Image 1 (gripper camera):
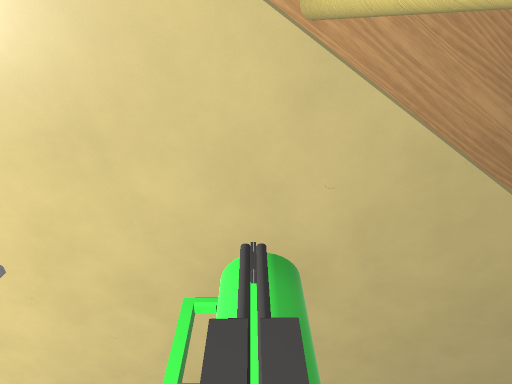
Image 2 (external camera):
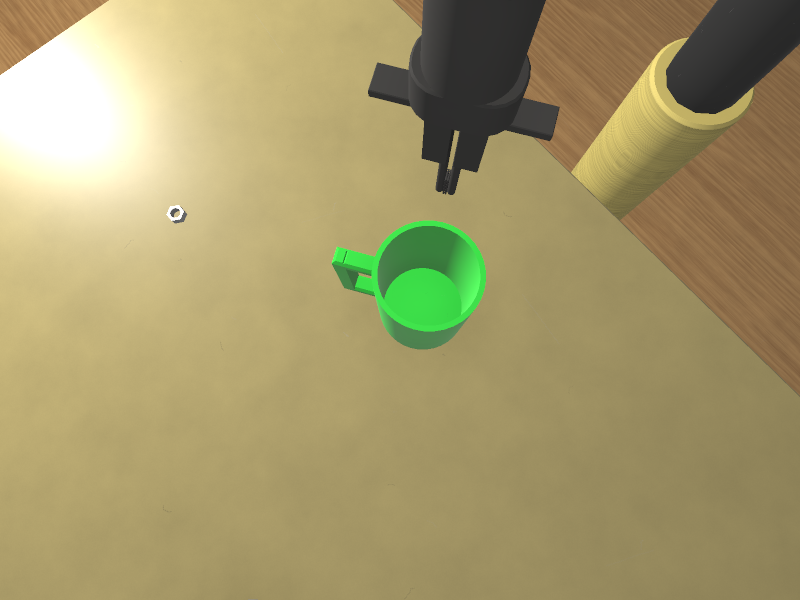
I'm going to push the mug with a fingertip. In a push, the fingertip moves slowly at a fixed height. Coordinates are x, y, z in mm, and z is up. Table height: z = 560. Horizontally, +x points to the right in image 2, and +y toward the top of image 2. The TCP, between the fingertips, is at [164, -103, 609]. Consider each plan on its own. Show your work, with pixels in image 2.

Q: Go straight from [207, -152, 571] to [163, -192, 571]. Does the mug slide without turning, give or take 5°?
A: Center of mass: [416, 292]
Path: [496, 264] to [442, 312]
Looking along the push, its line passes 21 mm left of the center of mass.
Pushing on the left turns it clockwise.
Answer: No.

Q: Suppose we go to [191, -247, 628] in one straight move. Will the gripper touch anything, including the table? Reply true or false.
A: Path of the gripper's tip: [445, 188] to [494, 379]
Height above the table: 49 mm to 68 mm
After 46 mm, a finger hits the mug at [452, 226].
Answer: true

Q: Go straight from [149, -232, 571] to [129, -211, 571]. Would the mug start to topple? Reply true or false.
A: Center of mass: [416, 292]
Path: [426, 364] to [399, 337]
The push is 11 mm up, and the edge of the base is 31 mm past the center of mass.
Tipping takes table friction over about 2.8, and most tables have less.
Answer: false
